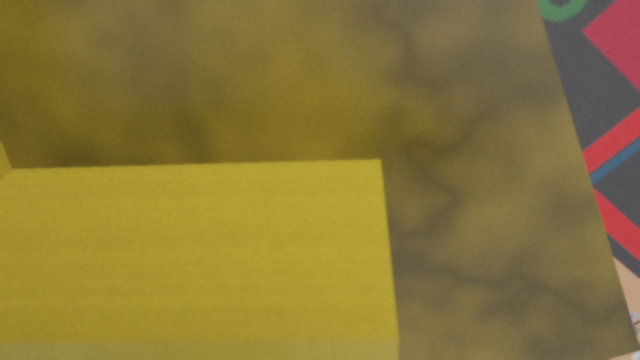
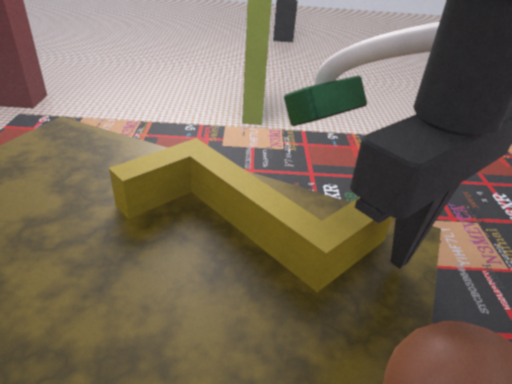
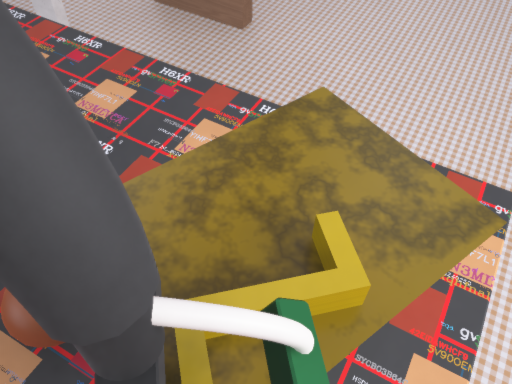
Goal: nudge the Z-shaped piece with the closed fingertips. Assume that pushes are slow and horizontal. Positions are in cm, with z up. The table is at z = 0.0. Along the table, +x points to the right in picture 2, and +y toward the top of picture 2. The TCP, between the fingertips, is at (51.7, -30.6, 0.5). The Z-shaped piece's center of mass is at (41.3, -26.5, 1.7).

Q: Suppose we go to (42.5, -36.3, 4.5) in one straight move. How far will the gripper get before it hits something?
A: All the way
